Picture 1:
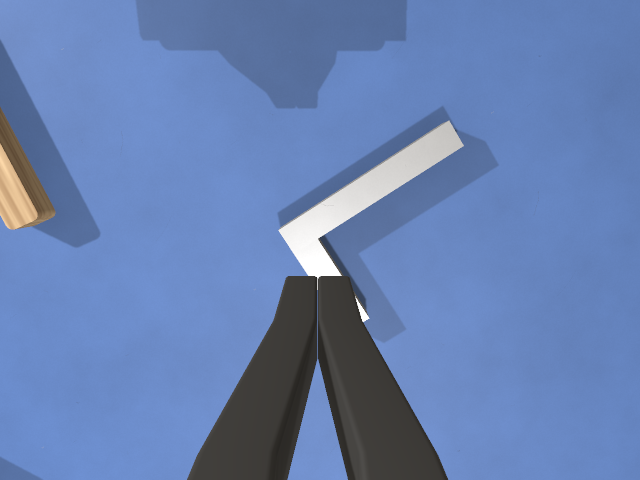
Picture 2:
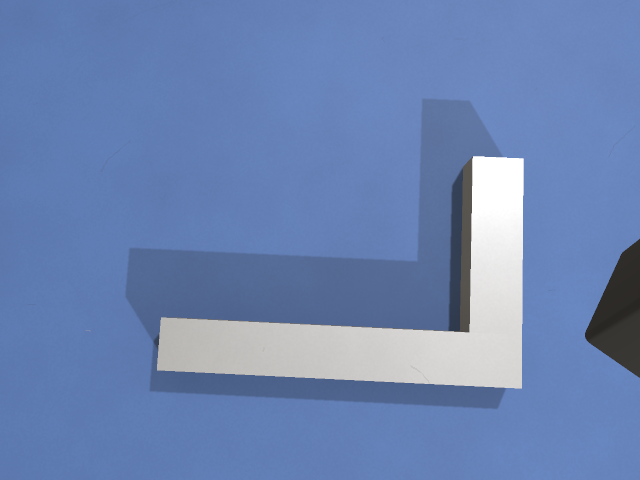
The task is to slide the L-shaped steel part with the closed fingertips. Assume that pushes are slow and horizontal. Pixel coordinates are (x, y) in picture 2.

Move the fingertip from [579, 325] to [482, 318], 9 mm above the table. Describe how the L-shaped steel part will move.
It slides along with almost no turn.
